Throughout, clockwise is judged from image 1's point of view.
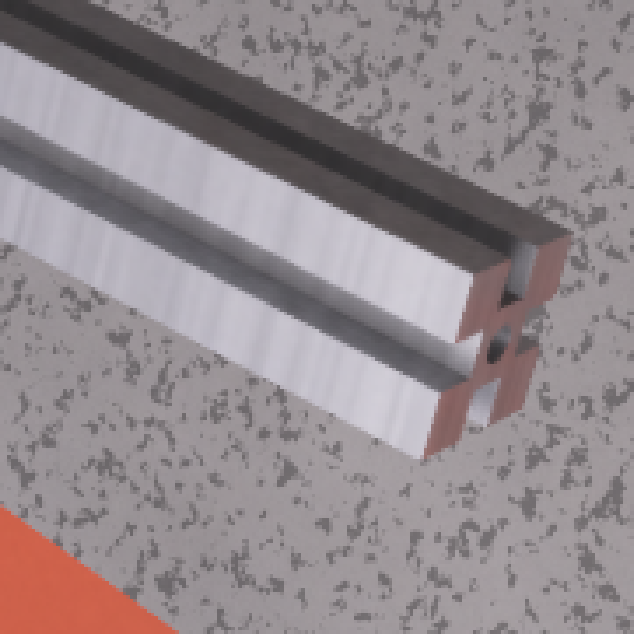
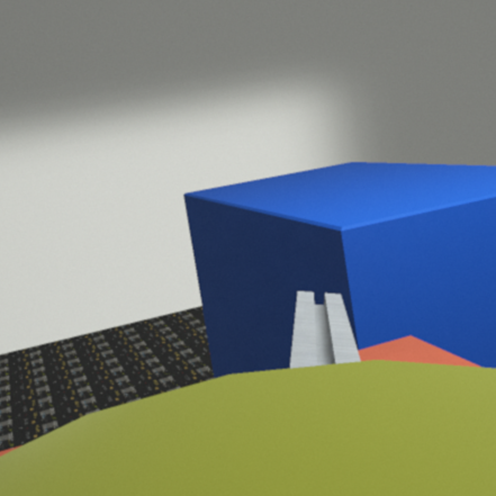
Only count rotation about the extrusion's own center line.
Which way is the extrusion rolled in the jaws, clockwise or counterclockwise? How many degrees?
5 deg counterclockwise
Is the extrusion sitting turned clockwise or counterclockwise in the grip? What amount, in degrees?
5 deg counterclockwise
